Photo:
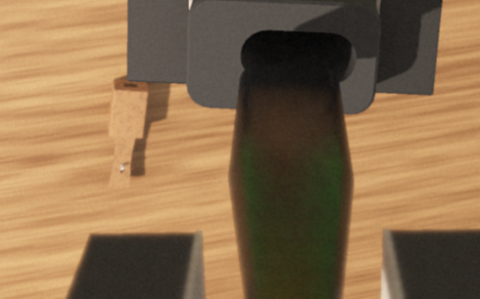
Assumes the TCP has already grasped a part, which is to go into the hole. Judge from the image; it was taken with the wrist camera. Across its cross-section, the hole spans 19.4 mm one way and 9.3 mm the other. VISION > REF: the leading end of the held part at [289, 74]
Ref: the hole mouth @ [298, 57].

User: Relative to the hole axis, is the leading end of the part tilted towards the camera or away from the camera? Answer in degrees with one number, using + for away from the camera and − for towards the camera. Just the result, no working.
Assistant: -0.4
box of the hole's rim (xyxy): [240, 29, 356, 85]
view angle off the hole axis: 20.5 degrees
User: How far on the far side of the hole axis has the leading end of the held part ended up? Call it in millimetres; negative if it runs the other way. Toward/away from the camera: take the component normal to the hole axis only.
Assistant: 1
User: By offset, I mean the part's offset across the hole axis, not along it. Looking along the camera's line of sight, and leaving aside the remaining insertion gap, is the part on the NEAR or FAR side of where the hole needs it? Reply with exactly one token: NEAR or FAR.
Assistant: FAR
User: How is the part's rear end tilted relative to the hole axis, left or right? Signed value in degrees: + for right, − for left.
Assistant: 0.1
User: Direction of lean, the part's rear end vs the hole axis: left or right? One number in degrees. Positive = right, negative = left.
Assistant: 0.1
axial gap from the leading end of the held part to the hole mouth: 5 mm
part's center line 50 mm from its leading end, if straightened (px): [291, 241]
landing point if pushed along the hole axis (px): [289, 62]
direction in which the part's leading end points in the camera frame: [0.01, -0.31, 0.95]
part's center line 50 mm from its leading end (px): [292, 243]
